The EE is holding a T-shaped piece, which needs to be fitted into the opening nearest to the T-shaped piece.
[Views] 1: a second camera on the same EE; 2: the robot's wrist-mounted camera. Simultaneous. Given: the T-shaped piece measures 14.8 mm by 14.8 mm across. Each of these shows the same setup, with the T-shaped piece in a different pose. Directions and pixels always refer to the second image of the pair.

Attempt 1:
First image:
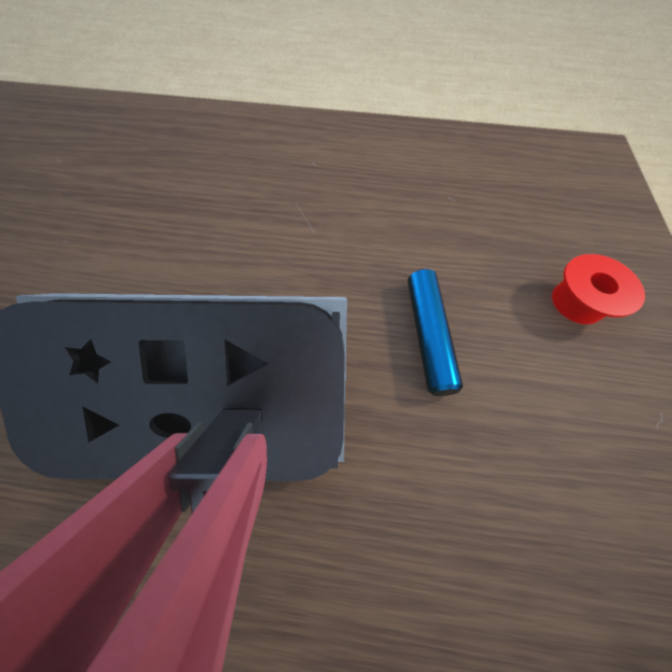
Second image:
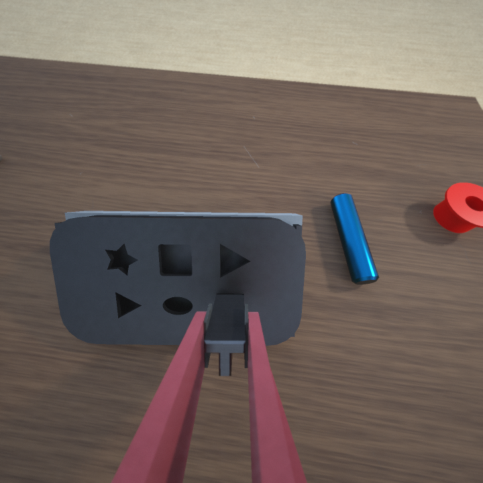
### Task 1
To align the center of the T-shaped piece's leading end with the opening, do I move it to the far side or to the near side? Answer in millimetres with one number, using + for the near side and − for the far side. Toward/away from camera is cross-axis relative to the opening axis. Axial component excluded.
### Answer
0.0

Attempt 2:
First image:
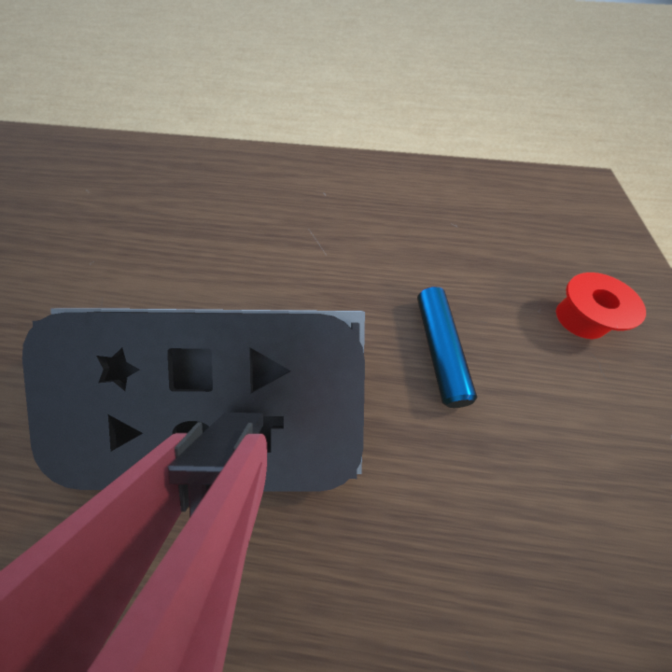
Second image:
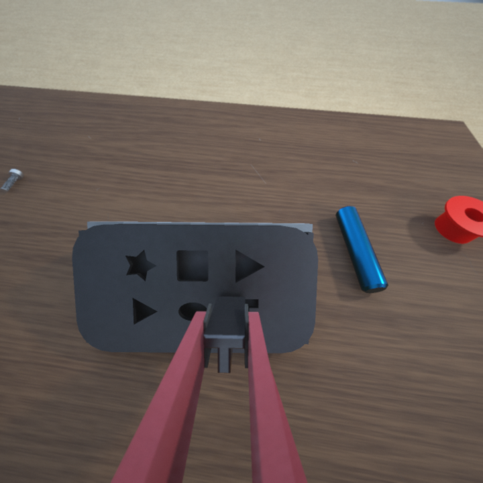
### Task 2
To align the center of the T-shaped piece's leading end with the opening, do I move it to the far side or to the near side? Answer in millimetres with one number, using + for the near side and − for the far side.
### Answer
-2.1

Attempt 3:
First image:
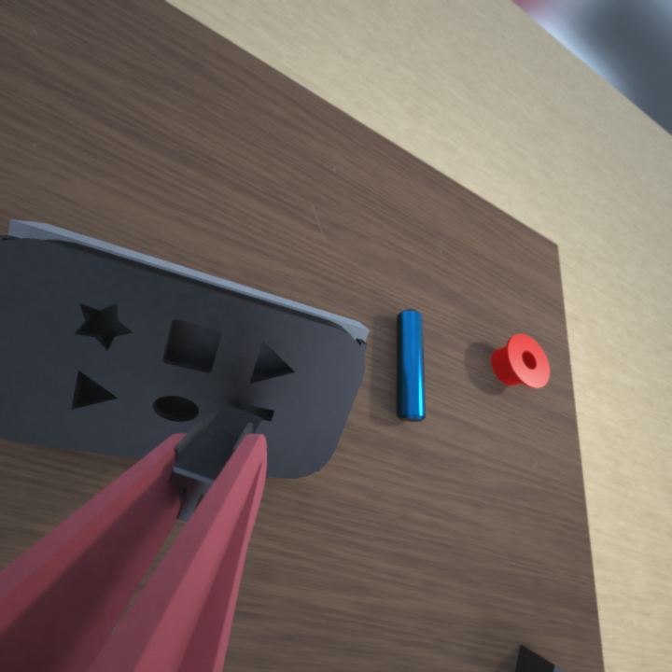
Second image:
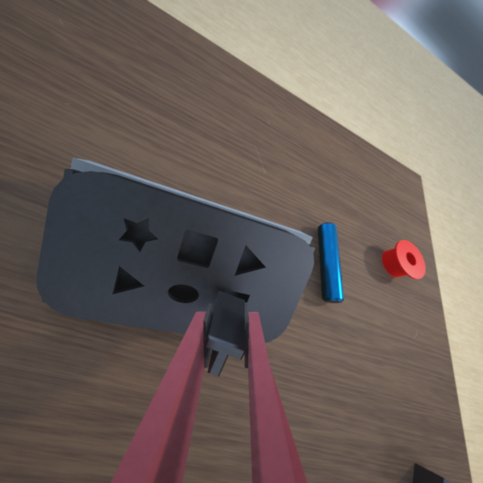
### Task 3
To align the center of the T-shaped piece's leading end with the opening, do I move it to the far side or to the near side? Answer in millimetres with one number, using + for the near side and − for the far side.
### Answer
-2.4

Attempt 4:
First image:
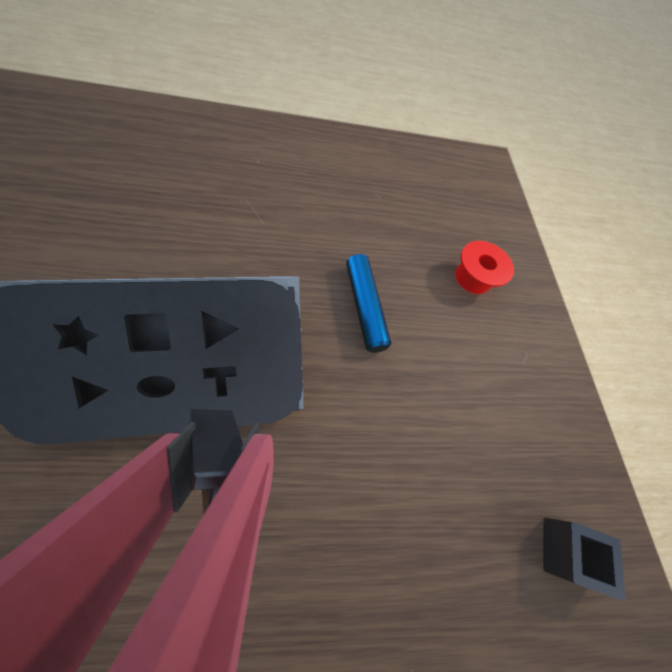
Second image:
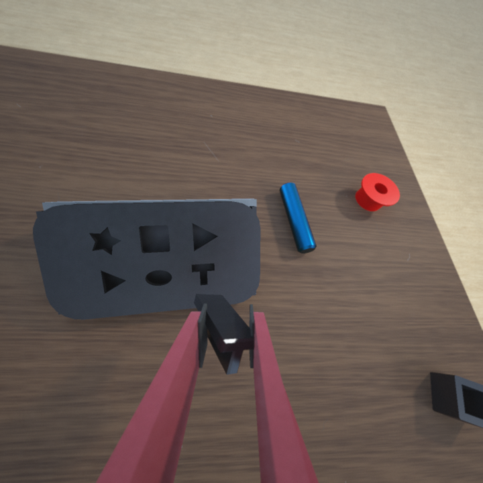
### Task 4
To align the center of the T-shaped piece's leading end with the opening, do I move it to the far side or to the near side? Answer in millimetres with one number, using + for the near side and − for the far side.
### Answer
6.0

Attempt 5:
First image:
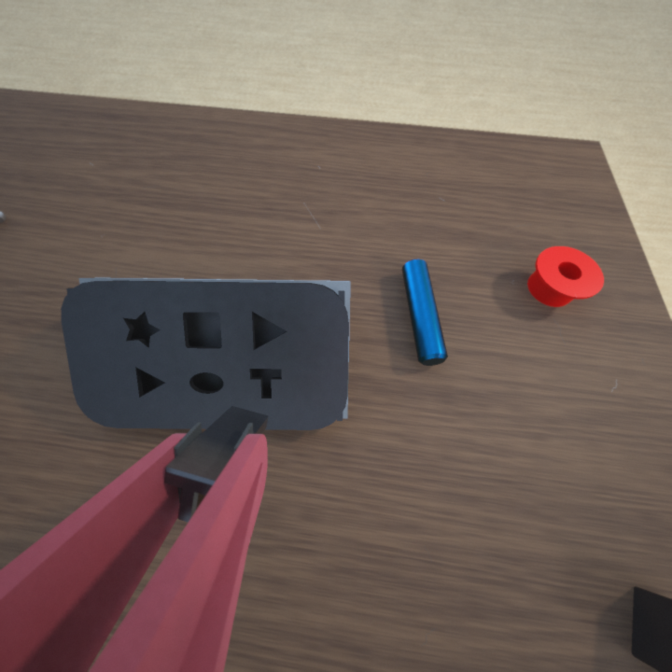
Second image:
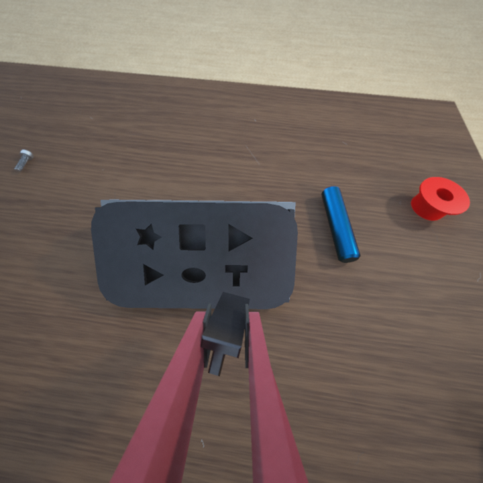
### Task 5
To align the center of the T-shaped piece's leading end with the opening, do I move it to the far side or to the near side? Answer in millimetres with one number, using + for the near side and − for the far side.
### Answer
7.1
